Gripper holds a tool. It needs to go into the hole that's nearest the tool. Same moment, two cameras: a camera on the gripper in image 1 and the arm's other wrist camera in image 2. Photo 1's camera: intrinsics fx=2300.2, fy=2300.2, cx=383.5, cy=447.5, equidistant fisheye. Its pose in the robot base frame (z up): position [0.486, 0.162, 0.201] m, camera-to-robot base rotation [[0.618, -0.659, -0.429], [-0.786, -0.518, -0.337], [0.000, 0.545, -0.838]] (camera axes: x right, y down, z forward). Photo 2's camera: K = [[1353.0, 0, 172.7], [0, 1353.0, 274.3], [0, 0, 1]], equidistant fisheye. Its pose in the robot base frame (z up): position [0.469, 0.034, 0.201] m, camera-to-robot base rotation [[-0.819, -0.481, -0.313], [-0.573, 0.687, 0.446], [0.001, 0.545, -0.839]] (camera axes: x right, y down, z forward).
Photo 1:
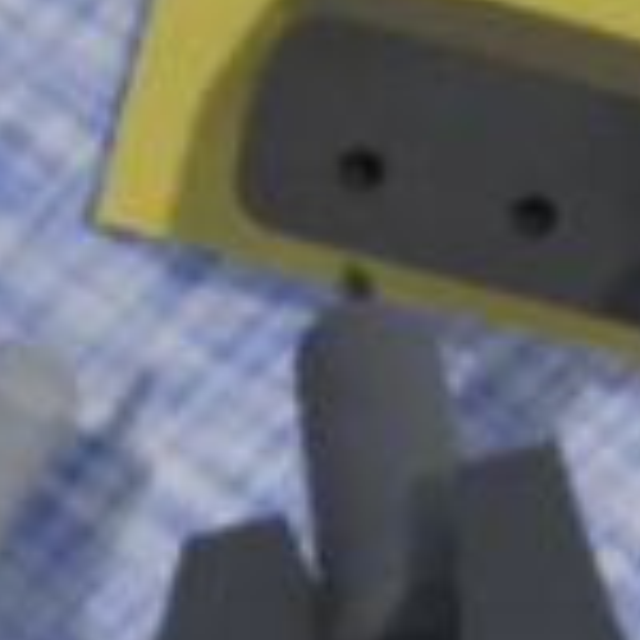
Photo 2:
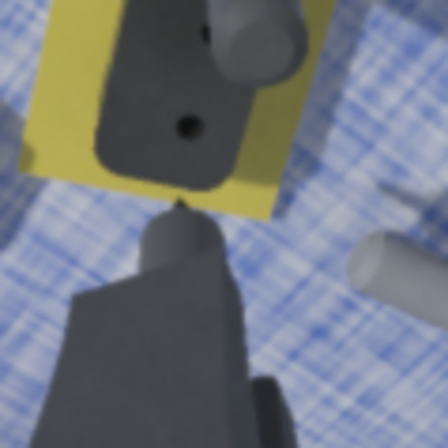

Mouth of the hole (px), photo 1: (360, 171)
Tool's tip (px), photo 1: (351, 262)
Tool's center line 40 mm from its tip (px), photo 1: (400, 561)
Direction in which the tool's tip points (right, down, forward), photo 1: [-0.09, -0.56, 0.82]
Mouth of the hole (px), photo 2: (190, 127)
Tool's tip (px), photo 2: (180, 197)
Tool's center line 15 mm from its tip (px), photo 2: (182, 245)
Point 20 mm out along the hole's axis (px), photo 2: (192, 192)
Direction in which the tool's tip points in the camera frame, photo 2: [-0.02, -0.46, 0.89]
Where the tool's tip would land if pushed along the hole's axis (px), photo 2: (179, 131)
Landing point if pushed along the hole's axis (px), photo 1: (353, 153)
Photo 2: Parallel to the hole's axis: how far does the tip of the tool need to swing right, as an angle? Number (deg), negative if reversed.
1
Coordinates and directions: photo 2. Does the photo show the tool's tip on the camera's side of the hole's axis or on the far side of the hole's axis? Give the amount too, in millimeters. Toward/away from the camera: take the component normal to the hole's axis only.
Far side, 1 mm
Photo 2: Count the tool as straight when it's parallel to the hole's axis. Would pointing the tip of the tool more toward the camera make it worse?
No
